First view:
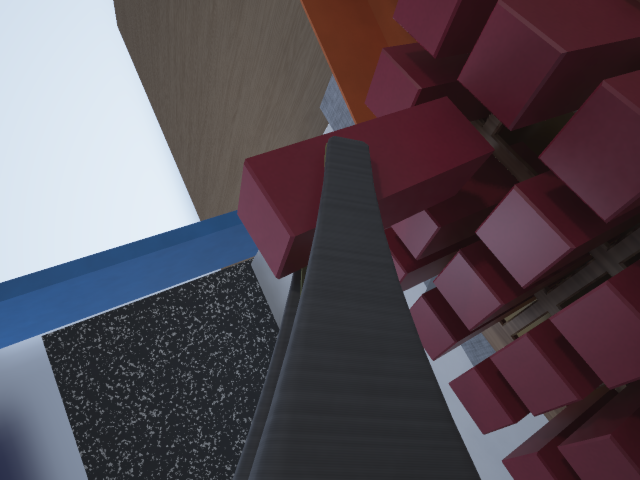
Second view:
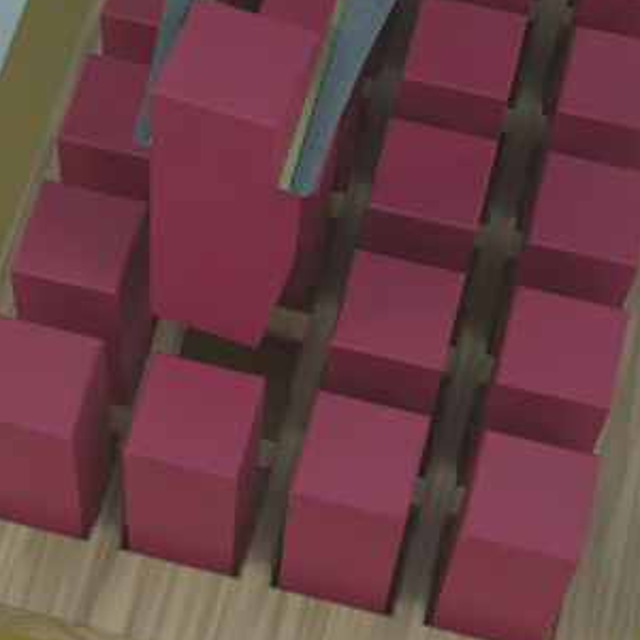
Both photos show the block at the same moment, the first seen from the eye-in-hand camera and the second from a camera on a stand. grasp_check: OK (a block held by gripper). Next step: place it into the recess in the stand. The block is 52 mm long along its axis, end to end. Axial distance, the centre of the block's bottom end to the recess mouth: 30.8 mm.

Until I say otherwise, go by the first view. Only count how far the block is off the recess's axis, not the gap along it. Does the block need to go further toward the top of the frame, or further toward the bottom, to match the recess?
Further toward the bottom
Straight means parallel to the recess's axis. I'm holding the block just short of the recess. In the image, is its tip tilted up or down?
Up
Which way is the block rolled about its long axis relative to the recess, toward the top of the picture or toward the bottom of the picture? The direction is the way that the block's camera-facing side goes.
Down
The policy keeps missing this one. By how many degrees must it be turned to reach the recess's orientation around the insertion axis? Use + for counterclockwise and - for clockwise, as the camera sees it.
5.6°
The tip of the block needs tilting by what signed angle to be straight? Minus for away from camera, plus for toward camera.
+2.2°
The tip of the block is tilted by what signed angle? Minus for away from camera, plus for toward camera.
-2.2°
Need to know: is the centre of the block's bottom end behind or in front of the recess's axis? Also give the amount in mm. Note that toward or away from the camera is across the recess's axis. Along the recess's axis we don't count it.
In front, 0.2 mm
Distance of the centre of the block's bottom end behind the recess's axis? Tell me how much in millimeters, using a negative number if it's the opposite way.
-0.2
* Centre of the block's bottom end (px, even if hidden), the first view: (452, 147)
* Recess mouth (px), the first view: (535, 131)
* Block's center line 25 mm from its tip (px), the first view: (373, 178)
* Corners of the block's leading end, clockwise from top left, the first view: (448, 99), (493, 149), (456, 191), (418, 146)
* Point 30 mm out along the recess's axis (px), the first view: (457, 157)
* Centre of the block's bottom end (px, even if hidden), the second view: (222, 288)
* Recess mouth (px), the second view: (232, 374)
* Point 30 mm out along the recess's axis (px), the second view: (236, 281)
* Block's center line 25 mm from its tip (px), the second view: (228, 187)
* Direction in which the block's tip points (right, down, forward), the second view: [0.01, 0.49, 0.87]
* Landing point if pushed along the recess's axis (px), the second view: (219, 383)
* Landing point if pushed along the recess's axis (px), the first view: (533, 122)
